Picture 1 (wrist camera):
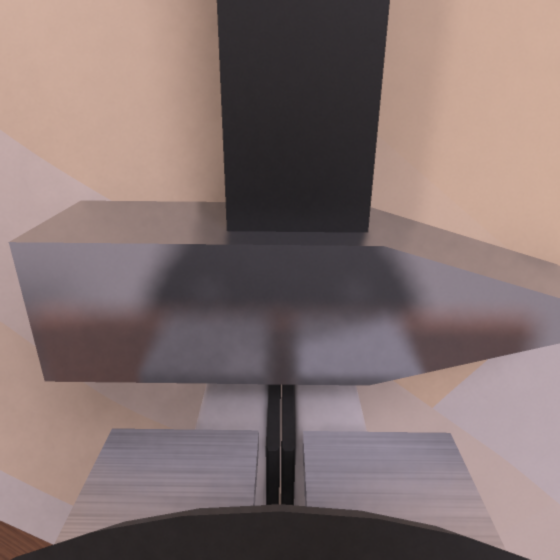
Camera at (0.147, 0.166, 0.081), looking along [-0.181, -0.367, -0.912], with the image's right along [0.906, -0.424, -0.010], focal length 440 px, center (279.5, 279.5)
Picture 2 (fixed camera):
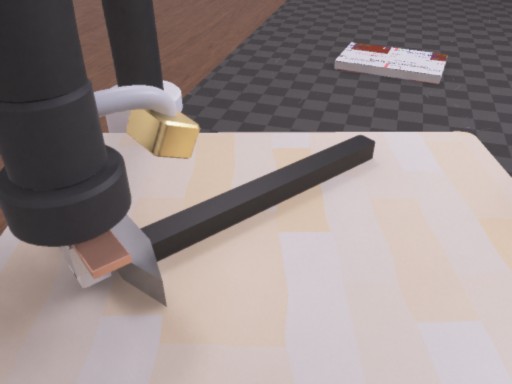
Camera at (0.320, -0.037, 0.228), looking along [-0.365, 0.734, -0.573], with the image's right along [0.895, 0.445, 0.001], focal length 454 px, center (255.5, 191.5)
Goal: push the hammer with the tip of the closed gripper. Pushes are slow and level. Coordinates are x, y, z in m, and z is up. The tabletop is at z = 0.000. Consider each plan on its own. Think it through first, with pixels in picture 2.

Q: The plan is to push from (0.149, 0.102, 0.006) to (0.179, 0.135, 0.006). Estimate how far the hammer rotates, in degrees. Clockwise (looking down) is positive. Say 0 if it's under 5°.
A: Center of mass: (152, 237)
Path: (113, 296) to (181, 278)
Looking along the push, its line passes 0.042 m right of the center of mass.
Pushing on the right turns it counterclockwise.
Answer: -25

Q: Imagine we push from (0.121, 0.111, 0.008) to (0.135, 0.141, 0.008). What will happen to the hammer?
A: Center of mass: (152, 237)
Path: (90, 270) to (134, 250)
Looking along the push, its line passes 0.001 m right of the center of mass.
That leaves almost no lever to turn it.
Answer: It slides along with almost no turn.

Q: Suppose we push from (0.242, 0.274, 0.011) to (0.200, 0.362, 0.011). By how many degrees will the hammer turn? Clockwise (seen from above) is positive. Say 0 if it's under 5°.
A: Center of mass: (152, 237)
Path: (337, 190) to (324, 135)
Looking along the push, its line passes 0.143 m right of the center of mass.
Pushing on the right turns it counterclockwise.
Answer: -17
